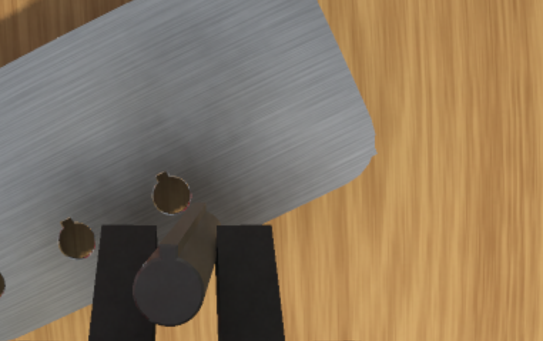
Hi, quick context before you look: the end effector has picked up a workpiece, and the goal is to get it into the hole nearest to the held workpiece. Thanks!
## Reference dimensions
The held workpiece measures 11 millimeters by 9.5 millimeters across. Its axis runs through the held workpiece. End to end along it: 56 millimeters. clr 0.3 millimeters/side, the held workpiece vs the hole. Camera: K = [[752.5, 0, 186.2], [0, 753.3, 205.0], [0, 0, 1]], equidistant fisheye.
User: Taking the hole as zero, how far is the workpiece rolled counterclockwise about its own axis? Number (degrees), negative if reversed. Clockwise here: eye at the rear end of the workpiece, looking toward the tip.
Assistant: -26
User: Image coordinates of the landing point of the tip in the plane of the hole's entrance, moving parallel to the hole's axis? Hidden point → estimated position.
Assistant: (196, 195)
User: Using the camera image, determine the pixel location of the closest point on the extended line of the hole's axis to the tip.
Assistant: (166, 233)
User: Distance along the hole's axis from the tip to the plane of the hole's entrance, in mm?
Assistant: Can't tell exactly when looking along the axis: roughly 36 to 57 mm. A look from the side would help.
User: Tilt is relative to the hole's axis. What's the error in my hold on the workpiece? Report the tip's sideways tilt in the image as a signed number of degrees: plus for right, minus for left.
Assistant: 5°
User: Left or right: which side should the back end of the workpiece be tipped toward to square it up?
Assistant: Right
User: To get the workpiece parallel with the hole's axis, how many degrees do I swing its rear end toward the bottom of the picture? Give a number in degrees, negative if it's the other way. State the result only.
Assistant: 4
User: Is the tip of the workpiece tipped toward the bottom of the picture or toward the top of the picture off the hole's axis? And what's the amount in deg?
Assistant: Down, 4°
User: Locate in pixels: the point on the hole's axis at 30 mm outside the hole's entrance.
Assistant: (169, 215)
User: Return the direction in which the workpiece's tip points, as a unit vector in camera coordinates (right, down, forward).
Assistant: [0.09, -0.10, 0.99]
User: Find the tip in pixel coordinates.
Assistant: (199, 233)
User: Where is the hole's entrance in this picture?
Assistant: (171, 195)
